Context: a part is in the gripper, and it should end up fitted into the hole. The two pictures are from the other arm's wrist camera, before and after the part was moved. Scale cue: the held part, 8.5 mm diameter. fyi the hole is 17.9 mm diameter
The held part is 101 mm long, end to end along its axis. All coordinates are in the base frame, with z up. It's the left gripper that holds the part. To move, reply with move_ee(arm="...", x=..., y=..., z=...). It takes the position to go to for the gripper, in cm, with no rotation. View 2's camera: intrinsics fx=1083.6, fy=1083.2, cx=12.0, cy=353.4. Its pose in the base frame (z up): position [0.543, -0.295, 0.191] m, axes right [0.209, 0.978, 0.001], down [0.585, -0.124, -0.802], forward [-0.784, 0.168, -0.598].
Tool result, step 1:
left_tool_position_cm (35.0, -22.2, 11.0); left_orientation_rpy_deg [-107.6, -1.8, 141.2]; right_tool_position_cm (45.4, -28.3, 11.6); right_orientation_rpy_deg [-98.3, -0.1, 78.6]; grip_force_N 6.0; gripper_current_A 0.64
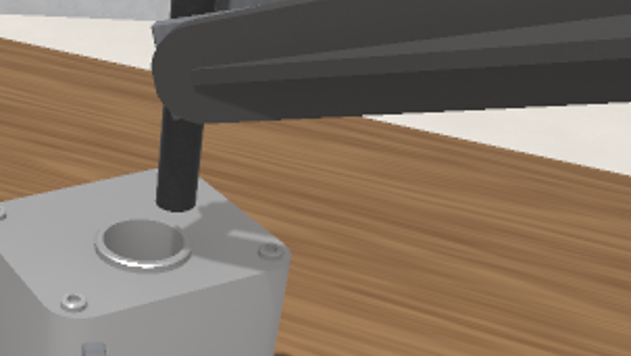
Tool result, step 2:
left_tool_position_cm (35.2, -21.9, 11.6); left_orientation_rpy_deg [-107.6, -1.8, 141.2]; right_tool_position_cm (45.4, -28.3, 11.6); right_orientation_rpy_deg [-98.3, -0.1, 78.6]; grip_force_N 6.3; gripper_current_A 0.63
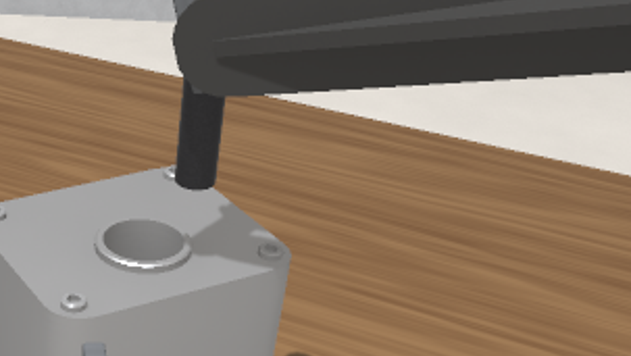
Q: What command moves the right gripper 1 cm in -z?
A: move_ee(arm="right", x=45.4, y=-28.3, z=10.6)
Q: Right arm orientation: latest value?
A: [-98.3, -0.1, 78.6]
